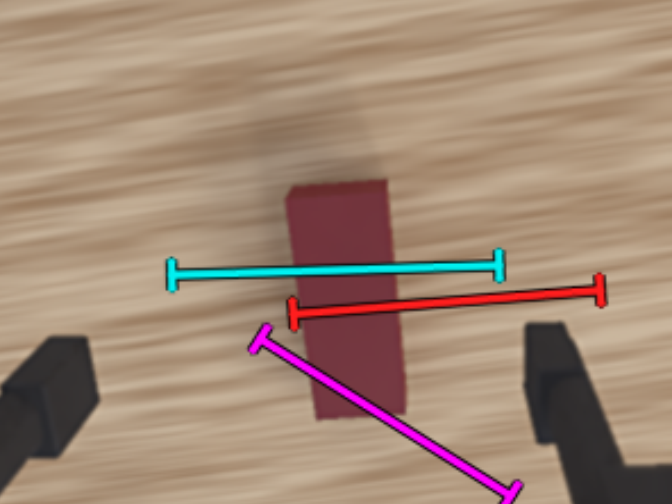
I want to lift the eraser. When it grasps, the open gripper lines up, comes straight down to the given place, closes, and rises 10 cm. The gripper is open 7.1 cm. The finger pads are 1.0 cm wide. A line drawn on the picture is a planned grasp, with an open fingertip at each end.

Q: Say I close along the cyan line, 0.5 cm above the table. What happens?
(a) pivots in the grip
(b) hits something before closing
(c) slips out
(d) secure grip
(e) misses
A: d
